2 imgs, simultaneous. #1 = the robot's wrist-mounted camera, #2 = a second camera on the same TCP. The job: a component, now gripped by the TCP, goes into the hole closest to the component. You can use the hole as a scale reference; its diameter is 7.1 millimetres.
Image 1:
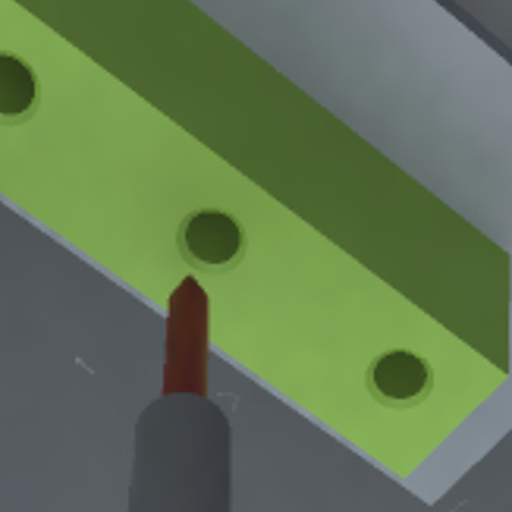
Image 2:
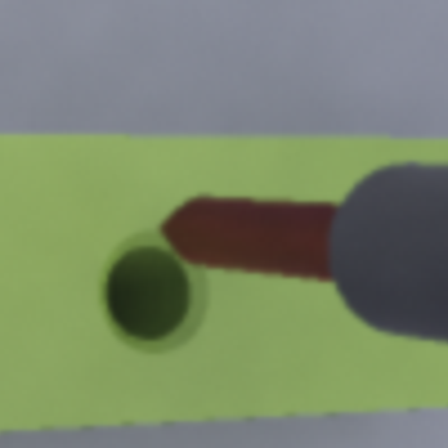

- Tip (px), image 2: (163, 227)
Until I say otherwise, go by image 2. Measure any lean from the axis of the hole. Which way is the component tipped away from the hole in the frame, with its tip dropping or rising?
rising
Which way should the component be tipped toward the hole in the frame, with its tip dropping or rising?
dropping
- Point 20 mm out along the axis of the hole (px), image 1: (187, 319)
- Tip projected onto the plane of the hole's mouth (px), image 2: (149, 230)
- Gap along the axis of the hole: 2 mm
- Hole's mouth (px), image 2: (154, 292)
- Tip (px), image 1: (190, 276)
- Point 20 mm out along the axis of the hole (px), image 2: (284, 271)
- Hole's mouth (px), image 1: (211, 241)
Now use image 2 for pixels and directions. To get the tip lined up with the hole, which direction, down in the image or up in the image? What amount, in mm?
5 mm down
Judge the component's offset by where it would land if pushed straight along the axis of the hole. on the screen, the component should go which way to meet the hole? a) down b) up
a
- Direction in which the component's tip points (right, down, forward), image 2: [-0.45, 0.03, 0.89]
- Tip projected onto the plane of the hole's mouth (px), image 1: (192, 268)
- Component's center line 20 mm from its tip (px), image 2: (273, 237)
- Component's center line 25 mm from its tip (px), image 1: (185, 370)
